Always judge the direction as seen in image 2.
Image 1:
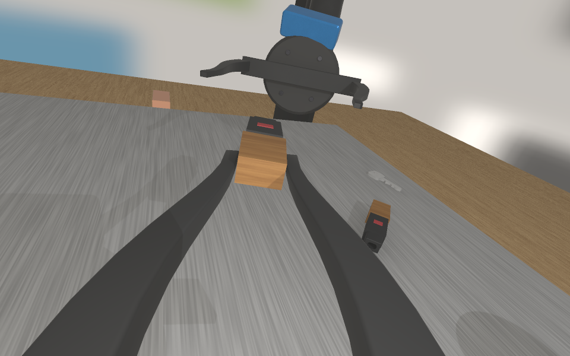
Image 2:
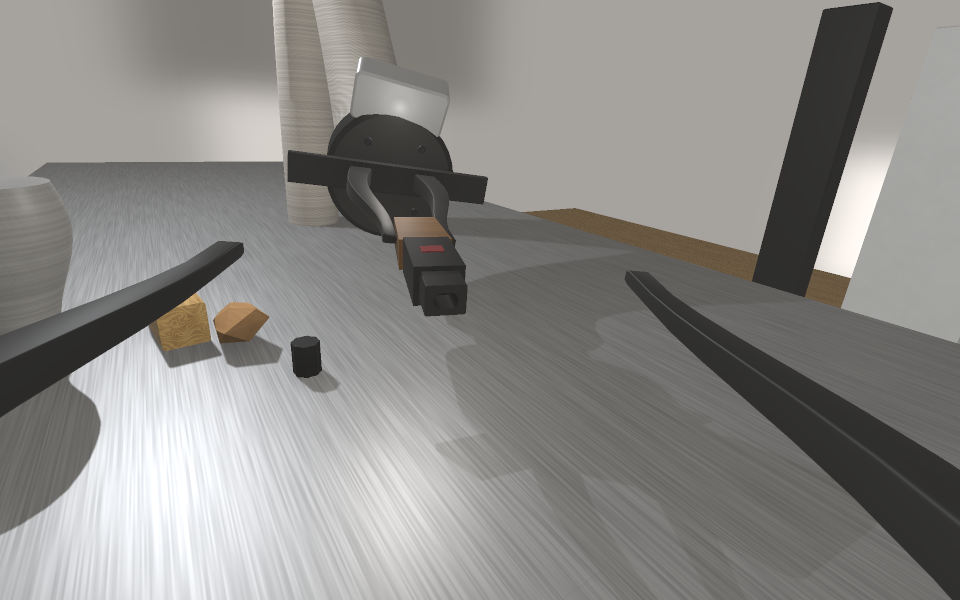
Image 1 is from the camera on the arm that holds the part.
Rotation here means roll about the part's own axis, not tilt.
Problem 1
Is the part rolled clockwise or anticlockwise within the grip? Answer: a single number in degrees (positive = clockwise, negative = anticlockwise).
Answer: -6
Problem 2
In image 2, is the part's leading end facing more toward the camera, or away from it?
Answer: Toward
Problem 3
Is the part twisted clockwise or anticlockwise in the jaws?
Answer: Anticlockwise
